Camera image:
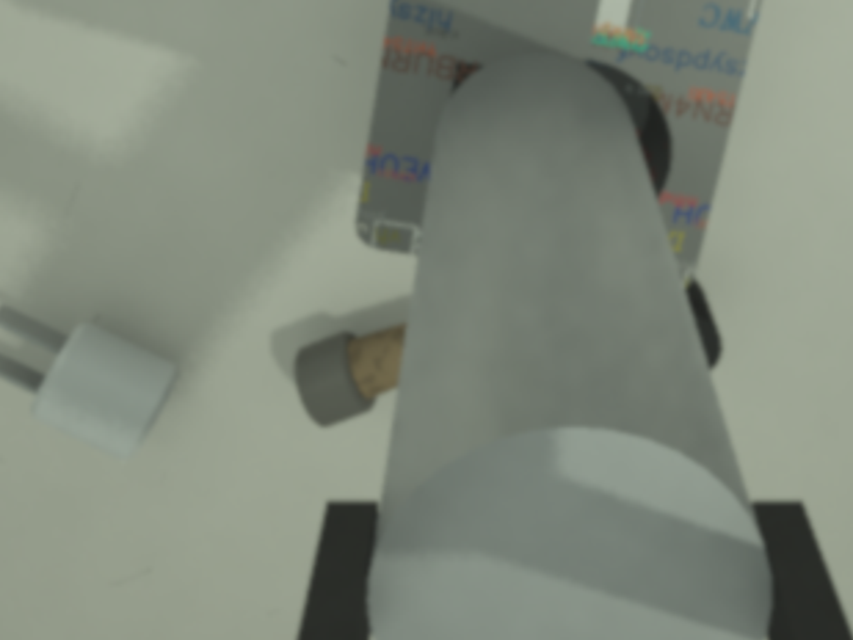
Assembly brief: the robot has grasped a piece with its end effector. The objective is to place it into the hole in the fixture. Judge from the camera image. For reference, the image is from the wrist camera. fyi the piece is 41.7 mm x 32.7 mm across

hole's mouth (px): (571, 154)
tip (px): (535, 148)
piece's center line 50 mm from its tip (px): (543, 262)
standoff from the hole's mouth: 2 mm
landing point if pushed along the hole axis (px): (534, 144)
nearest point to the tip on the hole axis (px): (572, 158)
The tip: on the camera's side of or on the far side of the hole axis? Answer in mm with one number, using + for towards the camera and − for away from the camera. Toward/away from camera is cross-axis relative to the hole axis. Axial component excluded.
3
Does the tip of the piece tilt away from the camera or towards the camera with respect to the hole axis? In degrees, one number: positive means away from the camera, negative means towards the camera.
0
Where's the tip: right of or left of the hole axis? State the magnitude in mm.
left, 7 mm
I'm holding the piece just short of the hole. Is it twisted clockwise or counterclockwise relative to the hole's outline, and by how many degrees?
Counterclockwise, 10 degrees.
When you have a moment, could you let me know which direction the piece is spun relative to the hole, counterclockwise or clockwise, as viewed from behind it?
Counterclockwise
